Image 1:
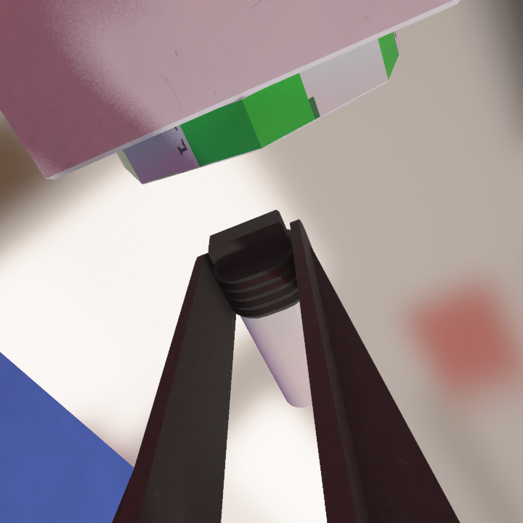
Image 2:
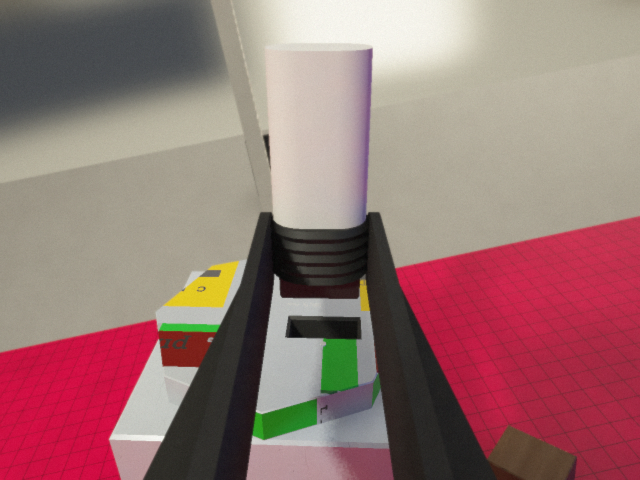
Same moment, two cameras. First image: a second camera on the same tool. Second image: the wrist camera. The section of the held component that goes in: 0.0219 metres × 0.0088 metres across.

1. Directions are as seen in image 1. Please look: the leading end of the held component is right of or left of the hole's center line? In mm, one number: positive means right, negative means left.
-1.6

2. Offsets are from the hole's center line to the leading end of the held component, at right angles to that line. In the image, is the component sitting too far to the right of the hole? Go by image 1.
No

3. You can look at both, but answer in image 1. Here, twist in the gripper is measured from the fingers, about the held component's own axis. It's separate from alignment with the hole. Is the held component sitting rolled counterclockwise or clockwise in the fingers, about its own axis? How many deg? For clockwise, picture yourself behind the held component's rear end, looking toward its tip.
2° clockwise

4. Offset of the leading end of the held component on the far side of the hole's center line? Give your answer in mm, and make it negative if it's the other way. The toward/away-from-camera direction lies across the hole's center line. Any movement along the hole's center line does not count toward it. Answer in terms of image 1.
-13.7

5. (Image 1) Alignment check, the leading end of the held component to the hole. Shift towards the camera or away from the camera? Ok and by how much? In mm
13.7 mm away

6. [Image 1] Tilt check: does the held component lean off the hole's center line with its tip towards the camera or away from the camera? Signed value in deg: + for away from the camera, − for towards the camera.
-2

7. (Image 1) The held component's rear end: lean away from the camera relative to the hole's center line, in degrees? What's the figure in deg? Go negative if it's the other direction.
2
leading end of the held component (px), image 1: (242, 229)
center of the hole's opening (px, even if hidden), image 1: (206, 137)
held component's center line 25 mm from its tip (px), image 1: (275, 296)
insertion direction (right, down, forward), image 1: [-0.38, -0.81, -0.45]
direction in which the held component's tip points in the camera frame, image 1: [-0.38, -0.79, -0.48]
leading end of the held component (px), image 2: (320, 290)
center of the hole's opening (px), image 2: (323, 327)
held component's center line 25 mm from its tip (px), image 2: (319, 209)
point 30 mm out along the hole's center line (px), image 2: (324, 249)
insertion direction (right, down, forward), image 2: [0.00, 0.88, 0.48]
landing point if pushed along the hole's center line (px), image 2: (320, 355)
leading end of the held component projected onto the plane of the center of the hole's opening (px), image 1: (205, 149)
